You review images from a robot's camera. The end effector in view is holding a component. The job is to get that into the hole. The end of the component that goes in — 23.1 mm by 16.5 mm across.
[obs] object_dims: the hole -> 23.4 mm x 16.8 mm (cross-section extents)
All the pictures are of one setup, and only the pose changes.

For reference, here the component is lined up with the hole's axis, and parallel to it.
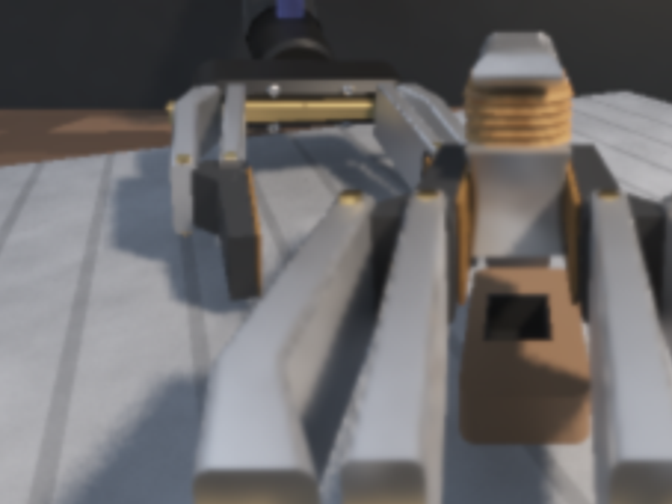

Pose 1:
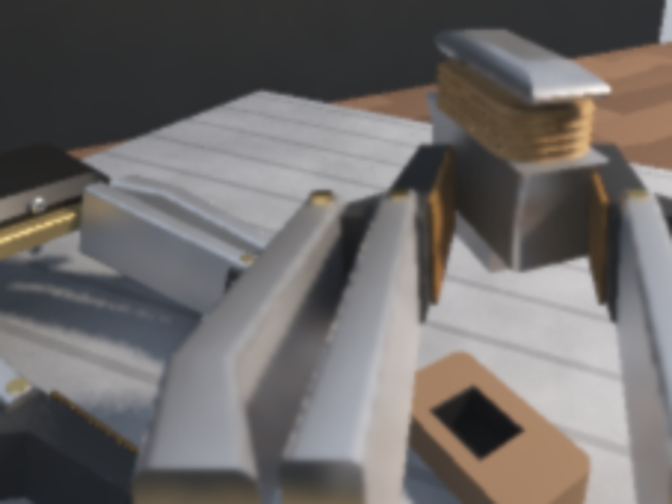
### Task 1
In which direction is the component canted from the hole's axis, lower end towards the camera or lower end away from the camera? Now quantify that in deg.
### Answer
0 deg
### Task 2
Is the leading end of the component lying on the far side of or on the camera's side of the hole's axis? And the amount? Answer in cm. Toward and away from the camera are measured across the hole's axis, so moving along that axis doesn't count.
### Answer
camera's side, 0.04 cm
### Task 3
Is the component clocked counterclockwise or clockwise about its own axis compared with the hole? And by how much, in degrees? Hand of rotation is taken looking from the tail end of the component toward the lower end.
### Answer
clockwise, 14 deg
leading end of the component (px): (497, 247)

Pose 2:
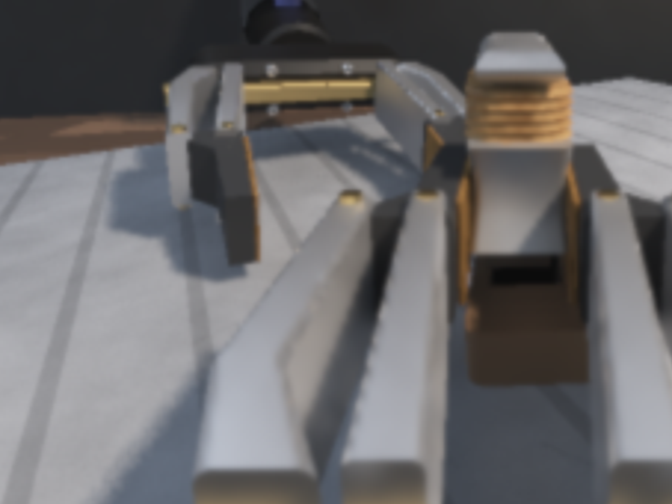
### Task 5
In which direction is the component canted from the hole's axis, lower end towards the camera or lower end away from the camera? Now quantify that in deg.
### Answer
0 deg
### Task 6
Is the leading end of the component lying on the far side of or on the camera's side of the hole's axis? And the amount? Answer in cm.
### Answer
far side, 0.21 cm
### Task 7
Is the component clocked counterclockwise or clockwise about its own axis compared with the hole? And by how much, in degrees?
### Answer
counterclockwise, 2 deg
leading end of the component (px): (516, 249)

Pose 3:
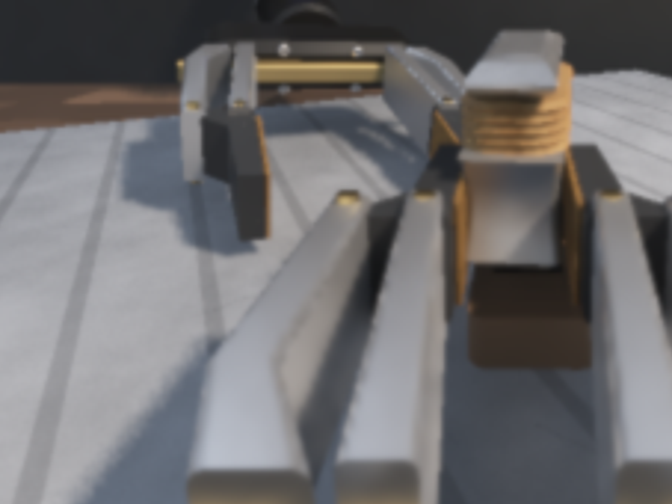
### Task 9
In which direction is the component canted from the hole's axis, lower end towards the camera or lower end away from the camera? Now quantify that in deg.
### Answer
away, 3 deg
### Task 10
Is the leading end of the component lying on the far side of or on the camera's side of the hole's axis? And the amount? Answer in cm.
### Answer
camera's side, 0.25 cm
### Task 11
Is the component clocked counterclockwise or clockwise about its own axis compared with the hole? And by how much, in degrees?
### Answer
clockwise, 5 deg
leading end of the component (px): (521, 248)

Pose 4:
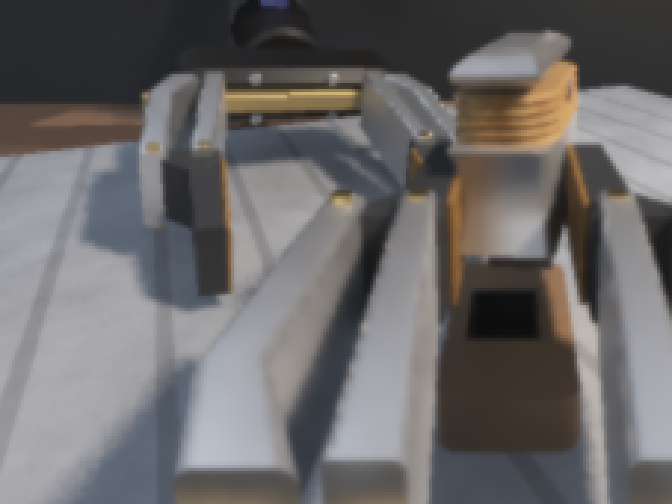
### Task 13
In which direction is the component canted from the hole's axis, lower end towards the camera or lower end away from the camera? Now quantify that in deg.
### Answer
0 deg
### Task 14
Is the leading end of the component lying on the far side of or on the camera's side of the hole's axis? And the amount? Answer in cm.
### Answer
far side, 1.04 cm
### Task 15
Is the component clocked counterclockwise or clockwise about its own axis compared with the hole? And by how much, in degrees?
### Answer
clockwise, 12 deg
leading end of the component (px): (529, 249)

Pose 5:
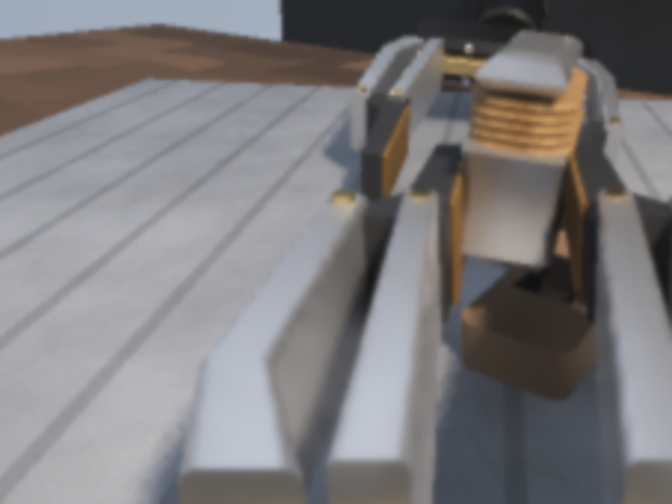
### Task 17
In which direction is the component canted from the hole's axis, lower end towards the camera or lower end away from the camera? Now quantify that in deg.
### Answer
away, 1 deg
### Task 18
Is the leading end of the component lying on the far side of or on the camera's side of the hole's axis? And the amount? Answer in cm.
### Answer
camera's side, 0.82 cm
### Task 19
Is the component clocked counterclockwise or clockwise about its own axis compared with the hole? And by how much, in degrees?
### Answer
counterclockwise, 18 deg
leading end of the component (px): (516, 248)

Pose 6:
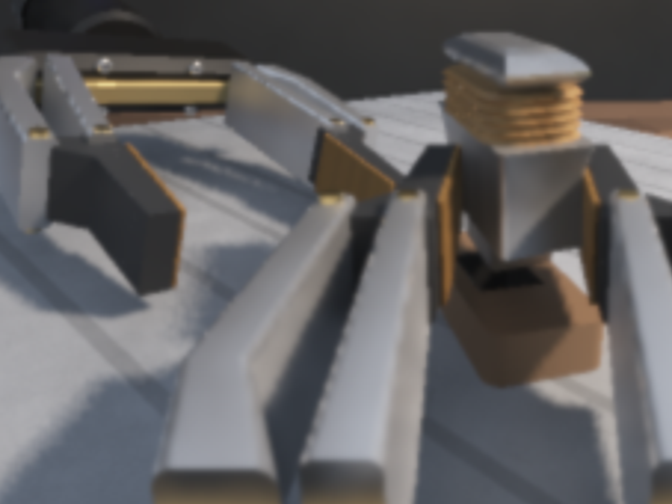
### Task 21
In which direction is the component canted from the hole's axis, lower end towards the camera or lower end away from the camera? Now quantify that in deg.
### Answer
away, 3 deg
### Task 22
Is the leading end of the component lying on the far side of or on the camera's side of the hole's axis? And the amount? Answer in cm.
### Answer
camera's side, 0.29 cm
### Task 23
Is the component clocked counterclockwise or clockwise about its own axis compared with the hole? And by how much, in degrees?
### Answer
clockwise, 2 deg
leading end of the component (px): (507, 249)

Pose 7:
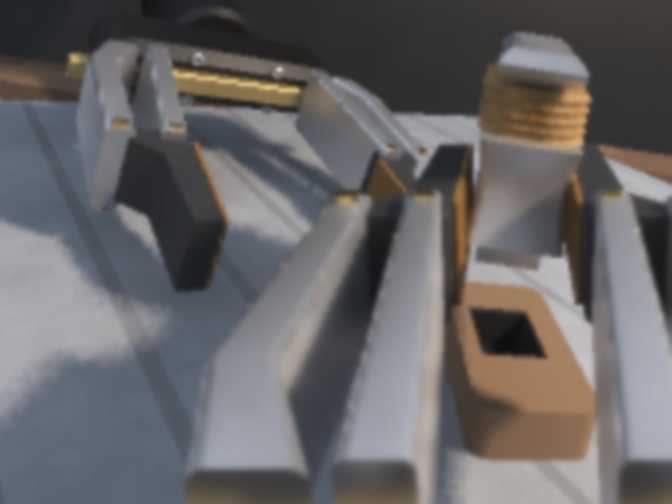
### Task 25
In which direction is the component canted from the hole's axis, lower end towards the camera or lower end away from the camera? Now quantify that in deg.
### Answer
away, 1 deg
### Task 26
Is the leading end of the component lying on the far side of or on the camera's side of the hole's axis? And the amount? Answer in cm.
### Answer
camera's side, 0.19 cm
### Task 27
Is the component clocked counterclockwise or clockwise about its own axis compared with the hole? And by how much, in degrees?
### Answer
clockwise, 13 deg
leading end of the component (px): (506, 249)
